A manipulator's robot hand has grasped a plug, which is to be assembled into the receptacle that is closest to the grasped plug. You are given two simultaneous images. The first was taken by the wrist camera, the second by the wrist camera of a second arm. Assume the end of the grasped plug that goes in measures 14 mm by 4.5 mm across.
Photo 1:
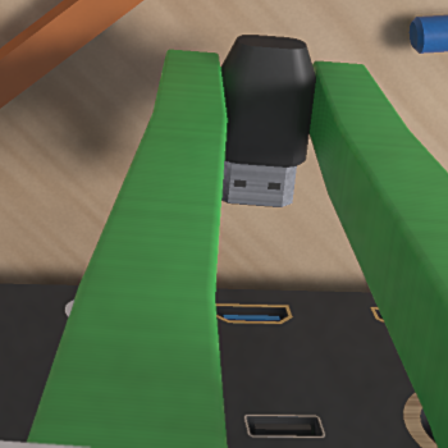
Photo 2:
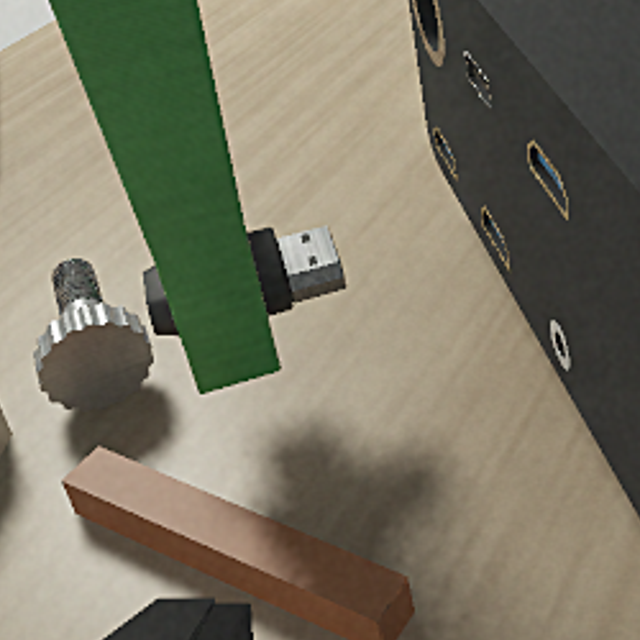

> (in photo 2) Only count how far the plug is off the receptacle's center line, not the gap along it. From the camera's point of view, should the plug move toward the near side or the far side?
Toward the far side.
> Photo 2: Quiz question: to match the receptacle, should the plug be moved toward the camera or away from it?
Away from it
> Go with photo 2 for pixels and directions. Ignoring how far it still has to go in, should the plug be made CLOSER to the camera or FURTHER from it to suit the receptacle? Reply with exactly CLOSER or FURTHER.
FURTHER
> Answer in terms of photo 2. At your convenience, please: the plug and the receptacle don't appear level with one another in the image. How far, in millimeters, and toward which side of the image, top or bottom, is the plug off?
Toward the top, 5 mm
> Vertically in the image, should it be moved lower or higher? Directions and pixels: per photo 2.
Lower
